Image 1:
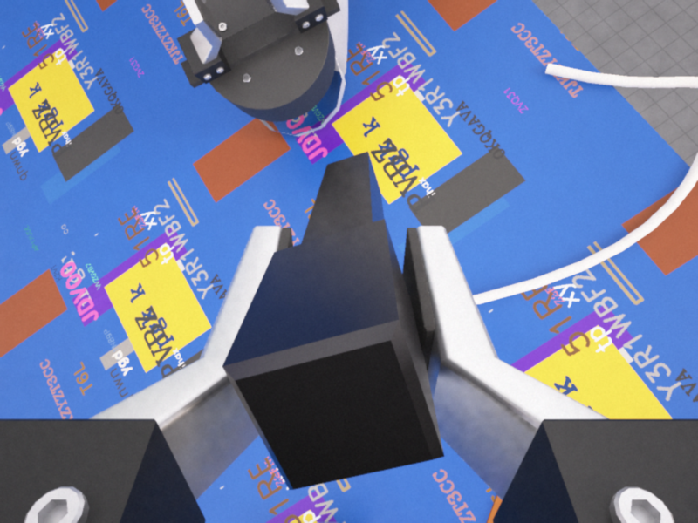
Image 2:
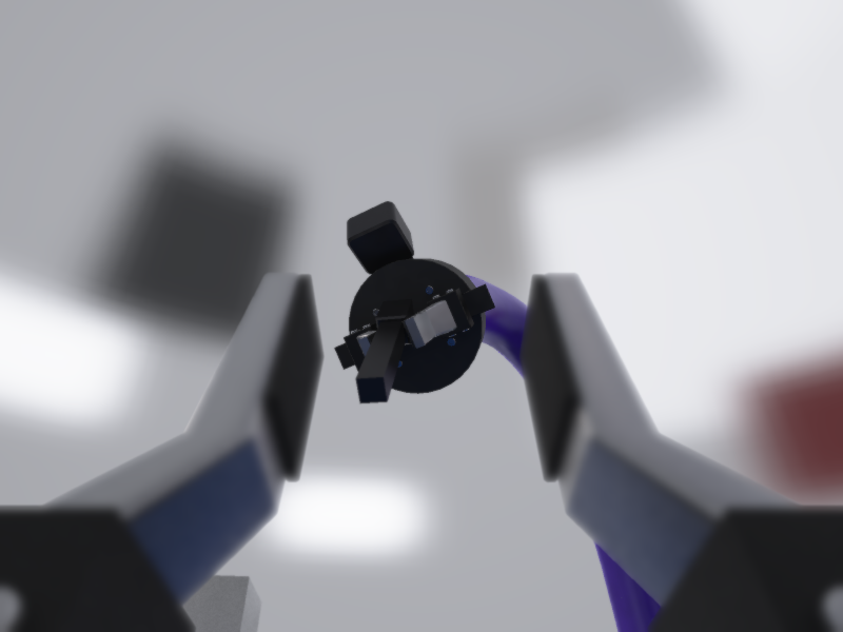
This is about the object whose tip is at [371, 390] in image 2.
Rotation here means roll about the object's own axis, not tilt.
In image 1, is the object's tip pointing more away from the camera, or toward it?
away

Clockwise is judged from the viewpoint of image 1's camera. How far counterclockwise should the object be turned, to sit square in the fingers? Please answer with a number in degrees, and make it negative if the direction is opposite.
-18
